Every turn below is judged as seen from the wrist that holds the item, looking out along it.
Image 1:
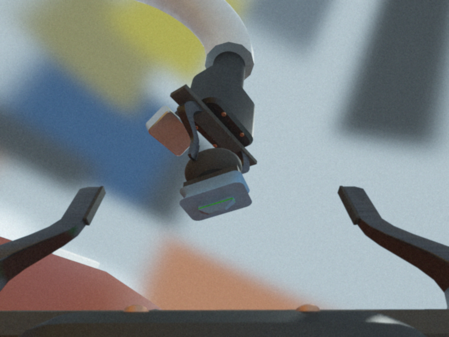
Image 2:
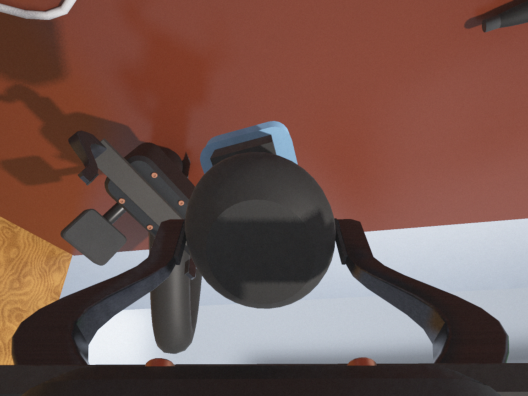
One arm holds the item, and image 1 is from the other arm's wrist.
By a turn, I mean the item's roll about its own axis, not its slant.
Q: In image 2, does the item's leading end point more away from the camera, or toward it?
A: Away

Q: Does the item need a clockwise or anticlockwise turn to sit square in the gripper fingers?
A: Clockwise
